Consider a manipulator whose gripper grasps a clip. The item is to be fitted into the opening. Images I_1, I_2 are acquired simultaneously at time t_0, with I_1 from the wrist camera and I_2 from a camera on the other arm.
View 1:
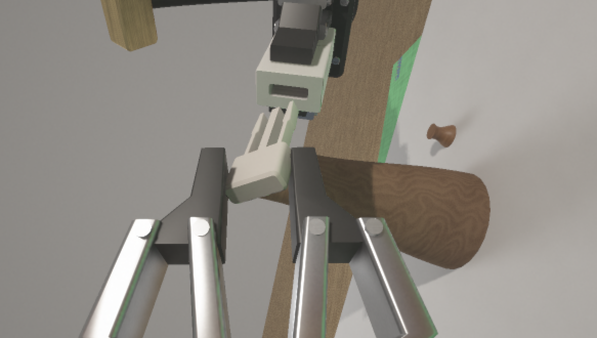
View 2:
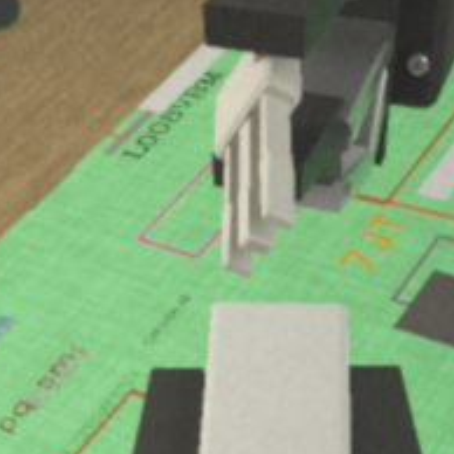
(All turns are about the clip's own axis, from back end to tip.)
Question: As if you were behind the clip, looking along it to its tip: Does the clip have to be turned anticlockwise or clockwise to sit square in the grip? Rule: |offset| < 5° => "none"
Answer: Clockwise
